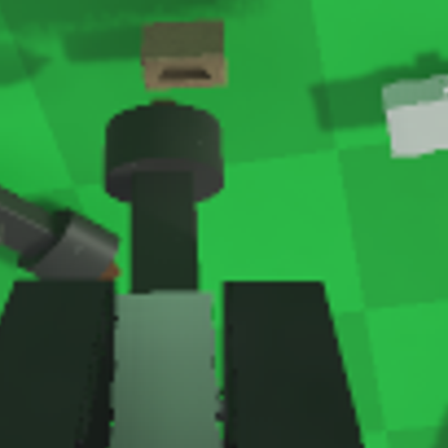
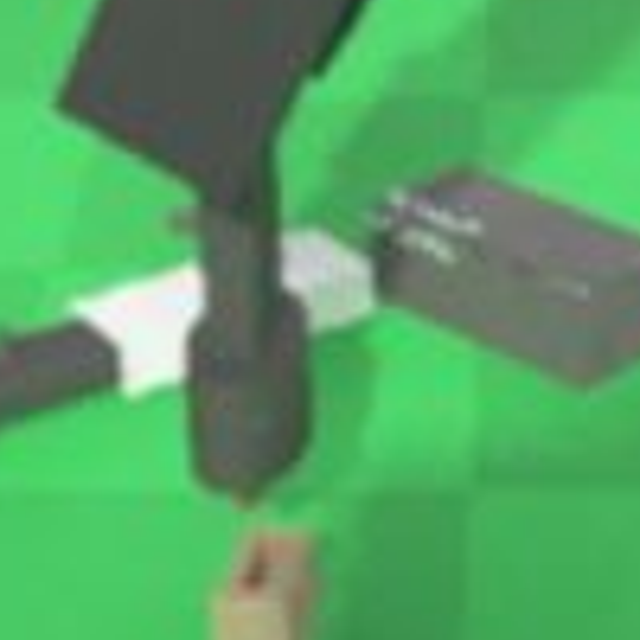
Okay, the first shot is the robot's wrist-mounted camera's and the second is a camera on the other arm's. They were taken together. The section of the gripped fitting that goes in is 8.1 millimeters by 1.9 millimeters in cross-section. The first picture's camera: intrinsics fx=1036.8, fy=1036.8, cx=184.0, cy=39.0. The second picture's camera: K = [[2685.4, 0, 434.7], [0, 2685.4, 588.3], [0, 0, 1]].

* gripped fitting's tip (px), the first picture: [162, 102]
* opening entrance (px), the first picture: [183, 74]
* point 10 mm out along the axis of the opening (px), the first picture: [183, 116]
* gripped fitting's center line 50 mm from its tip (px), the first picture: [165, 365]
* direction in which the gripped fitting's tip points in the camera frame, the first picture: [-0.02, -0.62, 0.78]
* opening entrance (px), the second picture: [265, 564]
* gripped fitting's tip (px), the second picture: [254, 499]
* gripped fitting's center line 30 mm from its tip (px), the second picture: [239, 219]
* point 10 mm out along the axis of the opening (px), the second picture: [259, 474]
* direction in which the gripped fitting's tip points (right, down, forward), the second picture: [0.01, 0.81, 0.58]
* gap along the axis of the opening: 4.9 mm
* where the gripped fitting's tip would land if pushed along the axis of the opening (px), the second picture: [257, 543]
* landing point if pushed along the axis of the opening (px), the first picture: [163, 82]

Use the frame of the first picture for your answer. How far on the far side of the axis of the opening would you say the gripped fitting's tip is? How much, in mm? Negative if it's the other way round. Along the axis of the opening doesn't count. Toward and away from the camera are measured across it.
1.9

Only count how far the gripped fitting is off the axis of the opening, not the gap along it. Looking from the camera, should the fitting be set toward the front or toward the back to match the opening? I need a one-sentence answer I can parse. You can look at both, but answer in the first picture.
It should be set toward the front.

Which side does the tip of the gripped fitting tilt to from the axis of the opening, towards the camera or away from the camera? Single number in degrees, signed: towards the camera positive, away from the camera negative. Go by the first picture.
-1

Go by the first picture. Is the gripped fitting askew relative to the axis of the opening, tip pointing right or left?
left

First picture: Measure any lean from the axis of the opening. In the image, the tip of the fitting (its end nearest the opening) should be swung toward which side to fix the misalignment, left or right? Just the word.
right

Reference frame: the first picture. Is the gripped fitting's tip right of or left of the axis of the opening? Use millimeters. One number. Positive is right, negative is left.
-3.4

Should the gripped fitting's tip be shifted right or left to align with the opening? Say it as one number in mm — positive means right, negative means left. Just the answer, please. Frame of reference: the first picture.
3.4

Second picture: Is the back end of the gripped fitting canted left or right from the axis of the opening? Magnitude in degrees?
right, 1°
